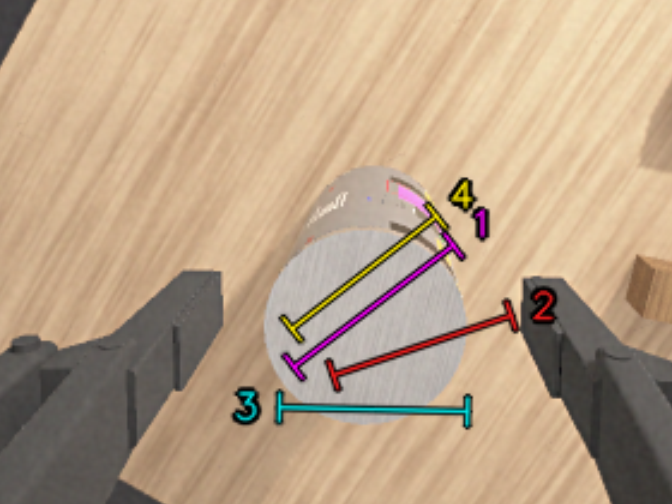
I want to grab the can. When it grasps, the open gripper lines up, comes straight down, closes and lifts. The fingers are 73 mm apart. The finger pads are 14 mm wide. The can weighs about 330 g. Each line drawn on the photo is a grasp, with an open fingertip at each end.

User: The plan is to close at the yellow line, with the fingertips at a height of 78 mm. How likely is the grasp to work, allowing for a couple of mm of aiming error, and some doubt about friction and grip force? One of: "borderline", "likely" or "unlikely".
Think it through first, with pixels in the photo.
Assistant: Open fingertips: (291, 329) and (436, 216)
Way in: clear.
The fingers overlap it by 44 mm from their tips.
Width at the pads: 65 mm
Once gripped, the pads press on it head-on.
Weight: about 330 g
Center of mass: (370, 268), 4 mm horizontally from the middle of where it's gripped
The pads can hold that.
Answer: likely
